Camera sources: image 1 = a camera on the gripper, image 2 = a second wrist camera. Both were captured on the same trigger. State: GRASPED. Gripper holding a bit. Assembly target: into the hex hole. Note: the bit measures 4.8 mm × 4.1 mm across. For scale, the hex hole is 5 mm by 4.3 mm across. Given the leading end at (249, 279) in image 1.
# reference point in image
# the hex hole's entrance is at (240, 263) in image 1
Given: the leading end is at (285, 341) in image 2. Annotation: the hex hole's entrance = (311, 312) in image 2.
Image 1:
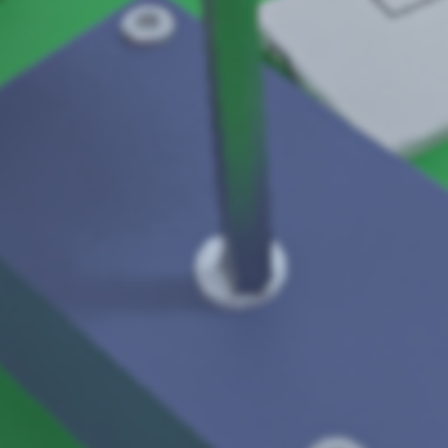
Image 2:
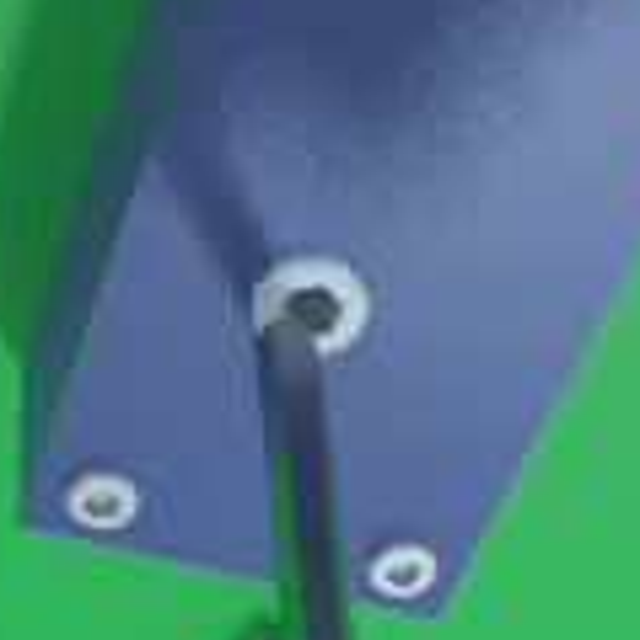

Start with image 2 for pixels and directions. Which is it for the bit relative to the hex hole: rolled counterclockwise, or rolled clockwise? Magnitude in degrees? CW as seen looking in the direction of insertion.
16° clockwise

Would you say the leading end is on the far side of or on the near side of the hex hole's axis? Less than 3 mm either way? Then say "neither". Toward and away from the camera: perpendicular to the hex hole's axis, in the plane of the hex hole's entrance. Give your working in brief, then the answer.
Image 2: leading end at (285, 341), hex hole at (311, 312)
Image 1: leading end at (249, 279), hex hole at (240, 263)
Let g be the gap along the axis, d the offset away from image 2's camera, and s the offset to the right in image 2
s ≈ -2.2 mm
In image 2 it looks 1.9 mm out along the axis: 0.57 g + 0.82 d + 0.01 s = 1.9
In image 1 it looks -1.6 mm out along the axis: 0.64 g - 0.3 d + 0.71 s = -1.6
Solving: g = 0.8 mm, d = 1.8 mm
Answer: neither

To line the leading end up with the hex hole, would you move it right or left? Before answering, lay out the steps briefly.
Leading end at (285, 341), hex hole at (311, 312)
Gap along the axis ≈ 0.7 mm
Pushed straight in, it lands at (284, 335)
Its miss has a component of 29.5 px left
Scale that way ≈ 13.49 px/mm
Offset = 29.5 / 13.49 = 2.2 mm
Answer: right

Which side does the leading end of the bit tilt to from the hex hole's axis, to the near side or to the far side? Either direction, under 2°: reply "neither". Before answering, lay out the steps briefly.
Leading end at (285, 341)
30 mm back along its center line: (315, 612)
If it were straight, that would be at (317, 613)
The difference has a component of 1.3 px to the near side
At about 11.28 px/mm, that's 1.3 / 11.28 = 0.1 mm
Its tail end leans asin(0.1 / 30) = 0° that way
Answer: neither

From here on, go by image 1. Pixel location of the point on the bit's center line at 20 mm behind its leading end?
(239, 131)

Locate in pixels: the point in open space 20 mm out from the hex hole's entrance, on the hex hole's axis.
(230, 115)

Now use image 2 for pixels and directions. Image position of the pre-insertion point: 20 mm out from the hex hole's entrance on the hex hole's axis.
(334, 483)

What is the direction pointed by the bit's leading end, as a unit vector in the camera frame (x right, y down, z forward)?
[-0.10, -0.73, 0.68]

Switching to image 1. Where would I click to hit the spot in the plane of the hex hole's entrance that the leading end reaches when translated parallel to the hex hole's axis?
(249, 285)
